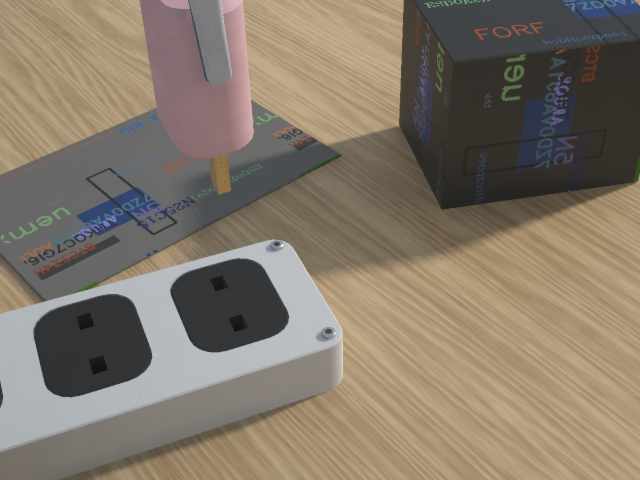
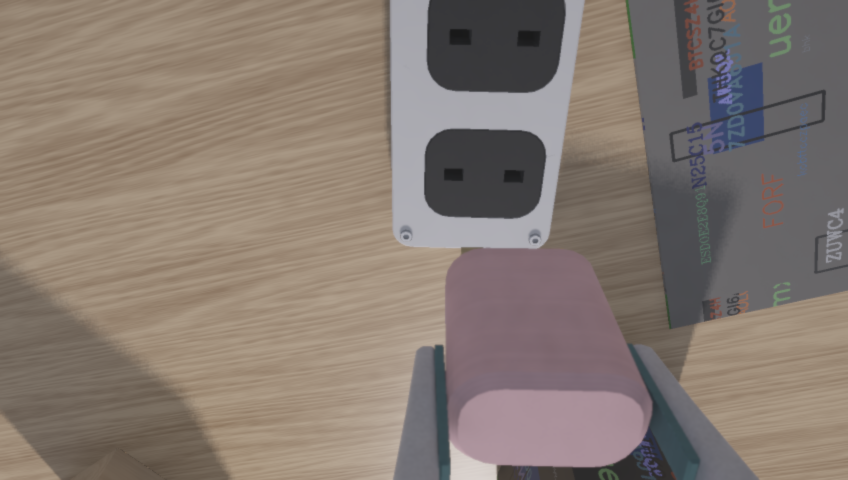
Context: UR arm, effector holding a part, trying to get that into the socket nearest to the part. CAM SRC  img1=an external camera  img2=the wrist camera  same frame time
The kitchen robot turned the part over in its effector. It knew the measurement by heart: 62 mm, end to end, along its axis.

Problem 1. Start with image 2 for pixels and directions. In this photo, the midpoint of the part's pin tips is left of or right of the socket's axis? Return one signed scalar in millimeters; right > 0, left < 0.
3.9
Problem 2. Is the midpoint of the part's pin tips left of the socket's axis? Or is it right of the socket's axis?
right
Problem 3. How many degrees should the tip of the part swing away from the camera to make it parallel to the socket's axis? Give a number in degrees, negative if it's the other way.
0.0
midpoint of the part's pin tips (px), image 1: (210, 169)
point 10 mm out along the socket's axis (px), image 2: (485, 186)
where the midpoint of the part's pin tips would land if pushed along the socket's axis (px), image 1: (225, 295)
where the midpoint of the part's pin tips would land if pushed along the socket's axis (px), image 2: (495, 176)
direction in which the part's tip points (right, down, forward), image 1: [0.02, 0.77, 0.64]
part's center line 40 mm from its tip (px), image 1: (196, 55)
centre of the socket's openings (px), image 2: (483, 175)
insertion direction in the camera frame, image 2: [0.03, -0.49, 0.87]
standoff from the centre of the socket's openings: 53.9 mm
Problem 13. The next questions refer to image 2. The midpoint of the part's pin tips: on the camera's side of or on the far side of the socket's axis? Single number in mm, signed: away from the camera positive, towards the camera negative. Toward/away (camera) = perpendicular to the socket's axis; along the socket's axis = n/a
1.3
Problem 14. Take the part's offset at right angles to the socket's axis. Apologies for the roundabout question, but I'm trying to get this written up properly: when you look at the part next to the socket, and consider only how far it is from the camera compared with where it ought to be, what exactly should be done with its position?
Move it closer to the camera
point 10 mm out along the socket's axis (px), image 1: (225, 281)
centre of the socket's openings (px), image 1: (228, 302)
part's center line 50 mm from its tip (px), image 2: (538, 381)
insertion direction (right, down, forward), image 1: [0.02, 0.77, 0.64]
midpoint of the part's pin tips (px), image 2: (511, 252)
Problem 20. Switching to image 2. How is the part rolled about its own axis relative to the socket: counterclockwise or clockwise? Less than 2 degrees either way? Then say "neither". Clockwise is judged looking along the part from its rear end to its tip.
neither
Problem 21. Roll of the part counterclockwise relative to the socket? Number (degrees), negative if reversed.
1.2
